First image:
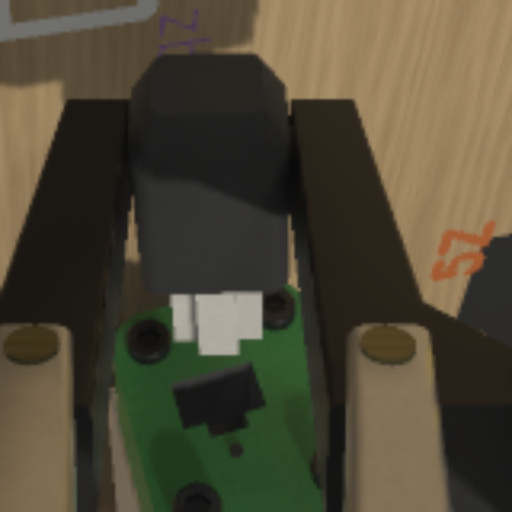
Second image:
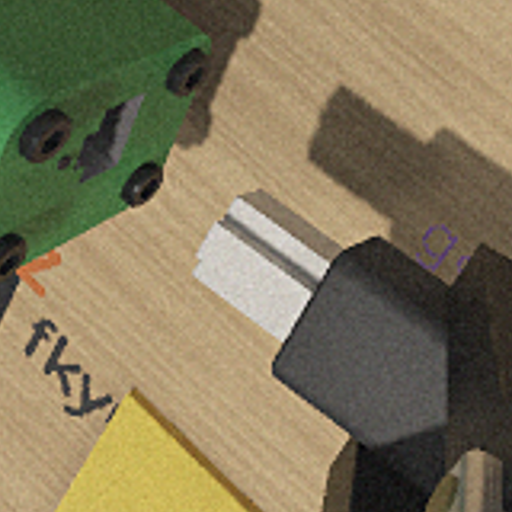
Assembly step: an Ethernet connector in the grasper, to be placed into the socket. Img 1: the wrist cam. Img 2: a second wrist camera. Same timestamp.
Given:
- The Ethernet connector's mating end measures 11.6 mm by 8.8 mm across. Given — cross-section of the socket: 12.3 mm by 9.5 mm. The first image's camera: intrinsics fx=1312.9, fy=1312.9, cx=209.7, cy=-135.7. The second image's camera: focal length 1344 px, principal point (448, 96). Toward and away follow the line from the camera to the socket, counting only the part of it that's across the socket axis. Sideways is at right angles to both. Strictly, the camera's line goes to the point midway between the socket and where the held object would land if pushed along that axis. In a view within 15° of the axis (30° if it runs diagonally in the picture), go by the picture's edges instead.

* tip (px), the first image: (218, 319)
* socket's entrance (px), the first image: (218, 394)
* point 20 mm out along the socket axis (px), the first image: (219, 315)
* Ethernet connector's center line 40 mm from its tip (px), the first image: (208, 117)
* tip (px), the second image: (225, 230)
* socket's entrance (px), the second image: (111, 138)
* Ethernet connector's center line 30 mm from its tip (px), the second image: (424, 375)
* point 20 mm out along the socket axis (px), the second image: (230, 234)
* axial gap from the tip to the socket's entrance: 19.2 mm
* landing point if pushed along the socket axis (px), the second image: (111, 138)
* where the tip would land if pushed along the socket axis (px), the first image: (217, 395)
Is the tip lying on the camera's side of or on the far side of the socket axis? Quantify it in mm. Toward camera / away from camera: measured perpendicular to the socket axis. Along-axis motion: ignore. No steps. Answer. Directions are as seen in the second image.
camera's side, 0.1 mm
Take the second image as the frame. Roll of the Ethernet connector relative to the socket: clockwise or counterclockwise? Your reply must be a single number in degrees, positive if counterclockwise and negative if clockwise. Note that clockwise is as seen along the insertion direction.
-17
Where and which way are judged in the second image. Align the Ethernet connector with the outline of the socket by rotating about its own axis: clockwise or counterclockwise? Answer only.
counterclockwise
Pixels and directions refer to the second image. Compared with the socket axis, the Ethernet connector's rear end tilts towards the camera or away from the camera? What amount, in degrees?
0 deg
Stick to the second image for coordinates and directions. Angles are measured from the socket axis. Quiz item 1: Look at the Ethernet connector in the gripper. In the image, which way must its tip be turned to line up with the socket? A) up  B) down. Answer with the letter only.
A
